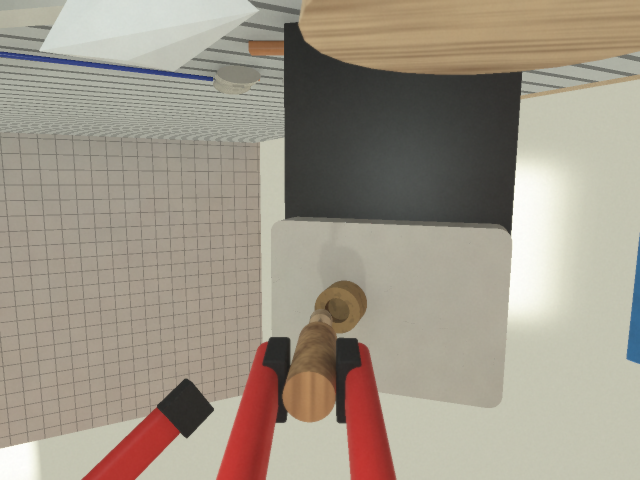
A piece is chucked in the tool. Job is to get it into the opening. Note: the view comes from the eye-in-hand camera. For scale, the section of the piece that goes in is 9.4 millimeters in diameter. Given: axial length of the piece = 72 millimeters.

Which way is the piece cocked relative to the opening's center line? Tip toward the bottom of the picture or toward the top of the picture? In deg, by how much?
Down, 2°

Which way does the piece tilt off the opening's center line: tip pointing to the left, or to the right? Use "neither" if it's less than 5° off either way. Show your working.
Tip at (321, 319)
50 mm back along its center line: (314, 364)
If it were straight, that would be at (273, 366)
The difference has a component of 39.3 px to the right
At about 2.99 px/mm, that's 39.3 / 2.99 = 13.1 mm
Its rear end leans asin(13.1 / 50) = 15° that way, so its tip points to the left
So: Left

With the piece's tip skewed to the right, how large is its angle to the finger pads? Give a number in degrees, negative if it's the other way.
2

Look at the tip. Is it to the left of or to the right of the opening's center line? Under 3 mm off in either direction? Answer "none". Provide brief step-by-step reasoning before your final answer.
Tip at (321, 319), opening at (336, 310)
Gap along the axis ≈ 1.3 mm
Pushed straight in, it lands at (322, 318)
Its miss has a component of 14.8 px to the left
Scale that way ≈ 2.28 px/mm
Offset = 14.8 / 2.28 = 6.5 mm
So: Left

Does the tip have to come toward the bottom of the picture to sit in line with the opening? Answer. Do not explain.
No

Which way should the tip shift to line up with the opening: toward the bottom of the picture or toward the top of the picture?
Up
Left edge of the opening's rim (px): (324, 309)
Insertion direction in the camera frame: [0.29, -0.14, 0.95]
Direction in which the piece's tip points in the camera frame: [0.03, -0.11, 0.99]
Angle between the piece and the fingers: 7°
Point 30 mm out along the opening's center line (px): (313, 334)
